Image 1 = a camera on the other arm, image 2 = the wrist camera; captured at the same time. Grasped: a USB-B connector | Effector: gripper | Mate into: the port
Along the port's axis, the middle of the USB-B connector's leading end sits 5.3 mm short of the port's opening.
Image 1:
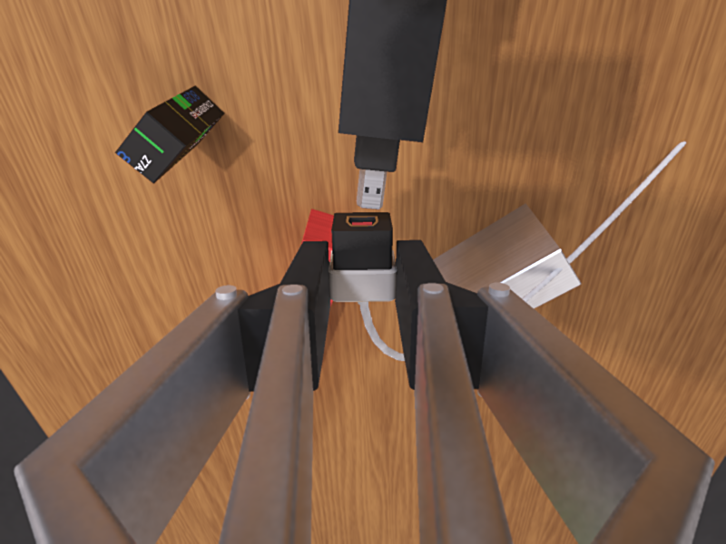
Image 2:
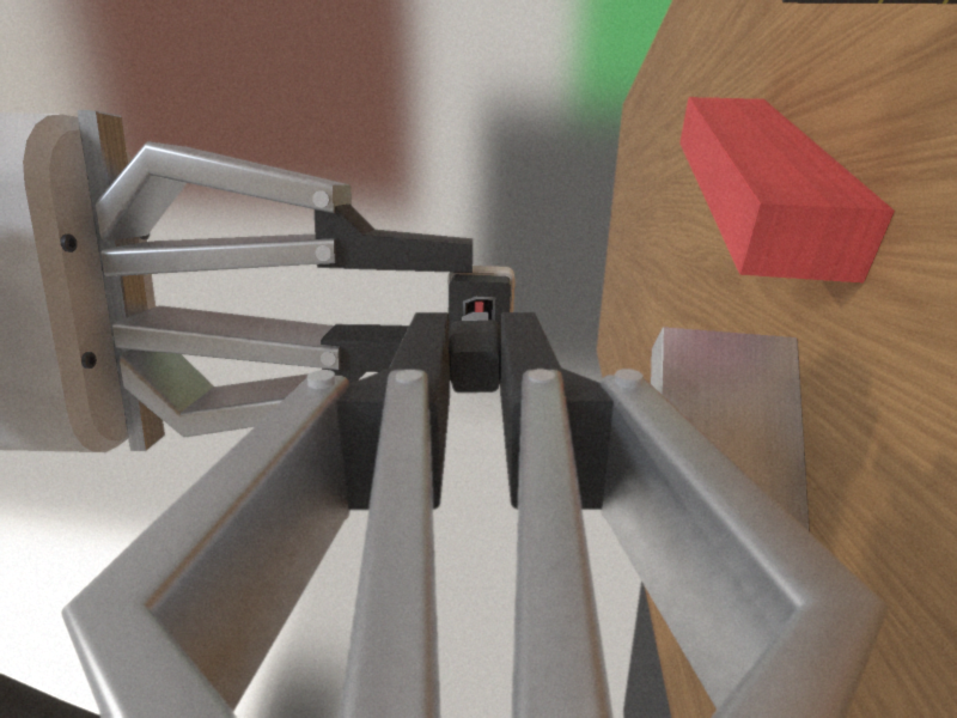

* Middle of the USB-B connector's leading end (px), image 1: (369, 205)
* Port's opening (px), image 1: (362, 221)
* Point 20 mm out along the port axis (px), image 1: (361, 157)
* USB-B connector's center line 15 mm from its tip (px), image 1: (375, 157)
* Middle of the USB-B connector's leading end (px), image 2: (475, 325)
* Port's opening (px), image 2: (478, 313)
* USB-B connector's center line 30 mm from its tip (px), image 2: (475, 369)
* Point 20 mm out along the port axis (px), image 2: (476, 329)
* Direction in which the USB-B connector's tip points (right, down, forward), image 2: [-0.01, -0.40, 0.92]
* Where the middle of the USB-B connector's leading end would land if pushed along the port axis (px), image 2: (475, 321)
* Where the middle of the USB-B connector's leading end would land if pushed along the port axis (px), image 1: (369, 221)

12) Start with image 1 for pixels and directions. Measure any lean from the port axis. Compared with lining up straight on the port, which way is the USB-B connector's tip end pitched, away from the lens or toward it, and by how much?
Toward the lens, 3°

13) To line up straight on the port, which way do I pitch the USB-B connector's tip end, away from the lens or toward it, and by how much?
Away from the lens, 3°

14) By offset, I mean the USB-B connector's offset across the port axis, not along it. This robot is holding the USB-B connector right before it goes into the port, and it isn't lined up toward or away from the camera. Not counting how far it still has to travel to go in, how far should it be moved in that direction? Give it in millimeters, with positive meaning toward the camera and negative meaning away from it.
-1 mm

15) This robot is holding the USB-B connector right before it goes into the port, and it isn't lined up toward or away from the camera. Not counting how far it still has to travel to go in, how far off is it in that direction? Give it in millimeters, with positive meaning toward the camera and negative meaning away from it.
+1 mm

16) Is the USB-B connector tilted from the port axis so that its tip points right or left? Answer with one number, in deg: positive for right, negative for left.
-7

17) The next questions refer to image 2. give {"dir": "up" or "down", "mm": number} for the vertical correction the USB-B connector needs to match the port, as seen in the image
{"dir": "up", "mm": 2}

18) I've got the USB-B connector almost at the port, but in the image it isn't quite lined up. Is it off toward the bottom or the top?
bottom

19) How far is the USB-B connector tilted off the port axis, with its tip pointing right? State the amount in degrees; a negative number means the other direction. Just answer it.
-2

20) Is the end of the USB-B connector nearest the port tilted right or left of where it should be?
left
